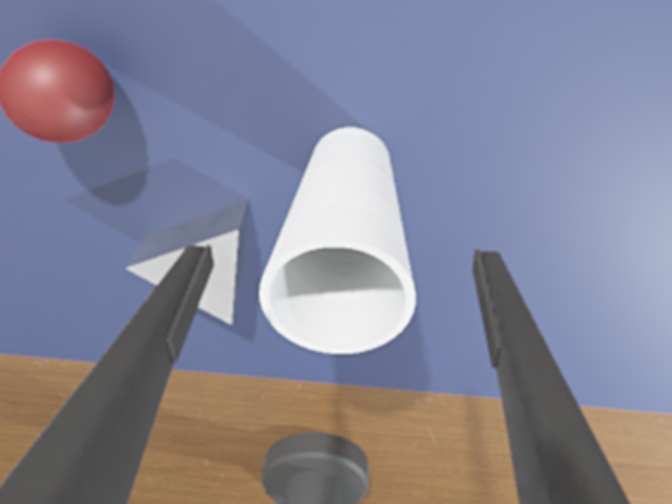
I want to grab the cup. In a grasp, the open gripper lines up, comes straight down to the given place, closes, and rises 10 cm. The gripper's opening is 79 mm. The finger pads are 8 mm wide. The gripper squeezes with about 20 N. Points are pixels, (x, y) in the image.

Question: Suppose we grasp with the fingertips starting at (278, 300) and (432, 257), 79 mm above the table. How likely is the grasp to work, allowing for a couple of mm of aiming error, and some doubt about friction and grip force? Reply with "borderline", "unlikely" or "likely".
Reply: borderline
